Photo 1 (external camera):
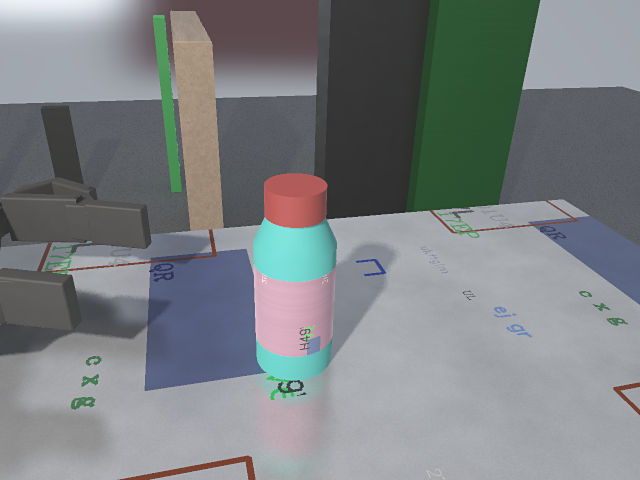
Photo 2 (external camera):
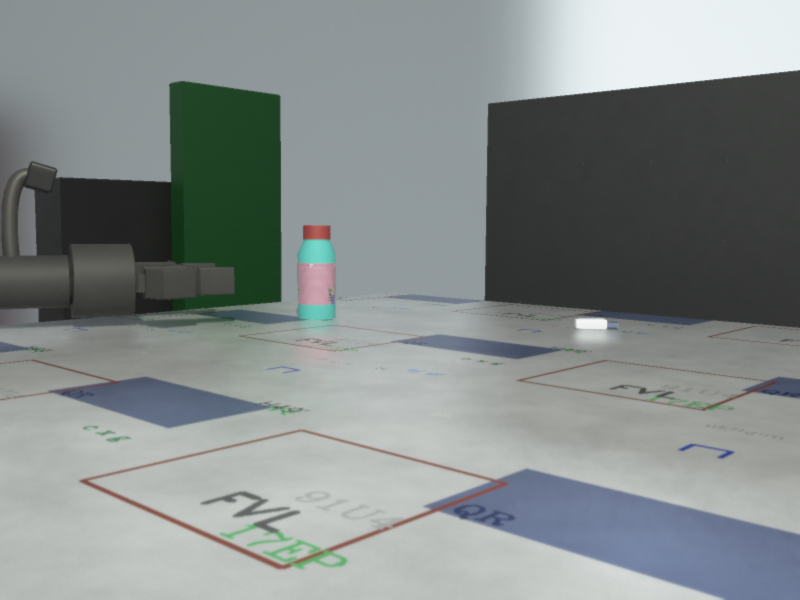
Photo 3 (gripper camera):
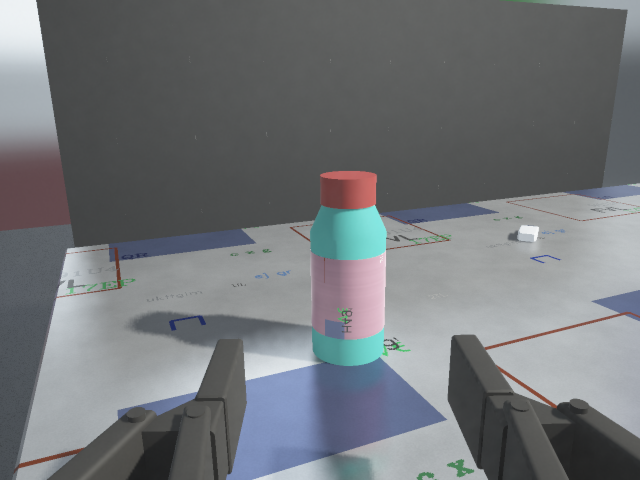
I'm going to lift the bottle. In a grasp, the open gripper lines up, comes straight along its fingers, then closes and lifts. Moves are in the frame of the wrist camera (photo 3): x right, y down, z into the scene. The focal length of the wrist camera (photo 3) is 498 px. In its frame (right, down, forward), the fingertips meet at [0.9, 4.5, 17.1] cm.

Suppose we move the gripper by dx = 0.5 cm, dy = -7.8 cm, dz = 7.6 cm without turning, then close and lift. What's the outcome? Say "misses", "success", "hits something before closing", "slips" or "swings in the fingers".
success

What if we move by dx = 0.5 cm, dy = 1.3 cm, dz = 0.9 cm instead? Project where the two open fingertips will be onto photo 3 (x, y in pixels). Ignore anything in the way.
[263, 401] and [457, 397]

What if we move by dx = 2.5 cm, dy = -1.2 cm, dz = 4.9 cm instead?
[317, 316] and [476, 313]

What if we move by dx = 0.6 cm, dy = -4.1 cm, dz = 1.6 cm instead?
[268, 251] and [455, 248]

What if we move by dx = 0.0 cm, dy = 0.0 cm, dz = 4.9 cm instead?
[261, 342] and [420, 340]

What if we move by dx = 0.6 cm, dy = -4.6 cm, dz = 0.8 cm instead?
[265, 237] and [460, 234]

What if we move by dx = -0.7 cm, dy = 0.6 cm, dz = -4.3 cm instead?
[190, 440] and [463, 435]

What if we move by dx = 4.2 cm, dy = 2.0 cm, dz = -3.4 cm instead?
[378, 476] and [632, 471]
